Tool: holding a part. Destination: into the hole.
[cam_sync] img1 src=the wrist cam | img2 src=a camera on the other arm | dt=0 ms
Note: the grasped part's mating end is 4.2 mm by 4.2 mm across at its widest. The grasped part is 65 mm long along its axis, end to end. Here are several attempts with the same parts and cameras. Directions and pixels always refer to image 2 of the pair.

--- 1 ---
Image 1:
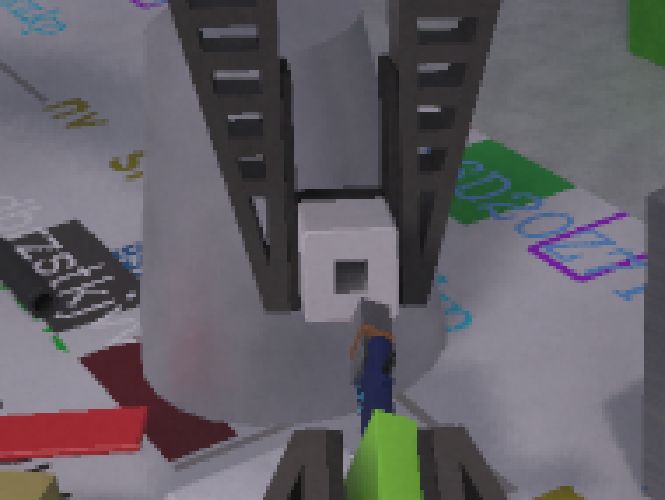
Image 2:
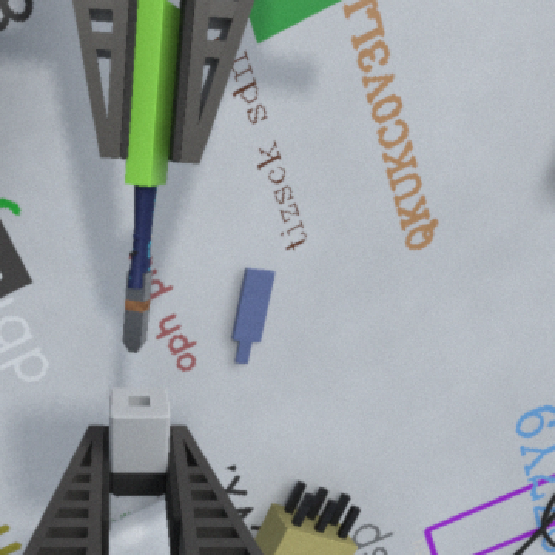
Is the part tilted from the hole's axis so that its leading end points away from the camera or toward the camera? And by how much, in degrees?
toward, 10°
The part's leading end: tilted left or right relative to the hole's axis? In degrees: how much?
left, 3°
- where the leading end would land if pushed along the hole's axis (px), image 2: (133, 401)

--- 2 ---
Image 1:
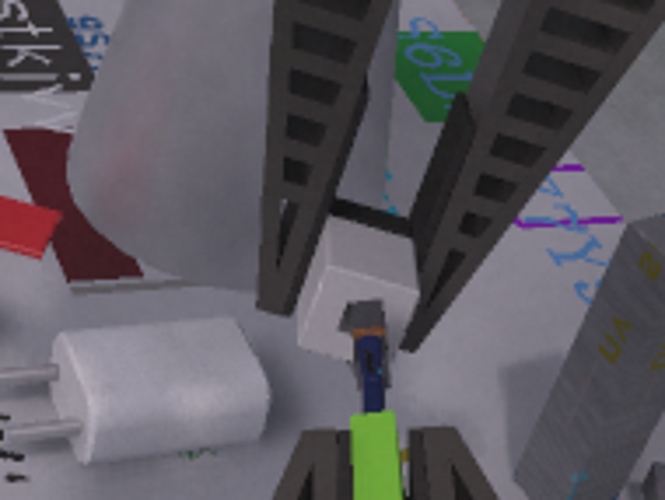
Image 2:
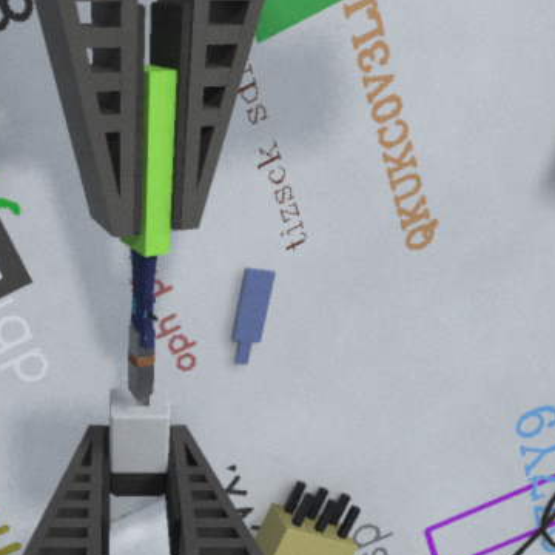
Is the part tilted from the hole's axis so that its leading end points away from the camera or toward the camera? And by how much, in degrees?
0°
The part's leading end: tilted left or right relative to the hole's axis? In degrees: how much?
0°
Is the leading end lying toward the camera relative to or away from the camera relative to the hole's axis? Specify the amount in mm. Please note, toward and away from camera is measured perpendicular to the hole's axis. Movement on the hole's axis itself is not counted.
toward, 4.1 mm
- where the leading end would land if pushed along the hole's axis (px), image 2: (140, 410)
